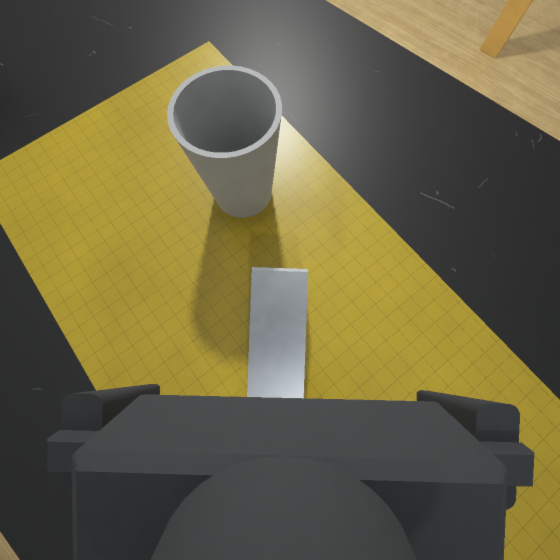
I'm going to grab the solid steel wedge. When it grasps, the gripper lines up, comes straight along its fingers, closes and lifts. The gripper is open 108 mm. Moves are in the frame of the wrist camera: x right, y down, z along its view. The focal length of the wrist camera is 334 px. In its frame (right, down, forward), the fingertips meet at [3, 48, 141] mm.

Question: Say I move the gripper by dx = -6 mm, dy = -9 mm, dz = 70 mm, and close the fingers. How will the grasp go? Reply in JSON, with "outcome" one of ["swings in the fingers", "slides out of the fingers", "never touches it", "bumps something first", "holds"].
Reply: {"outcome": "never touches it"}
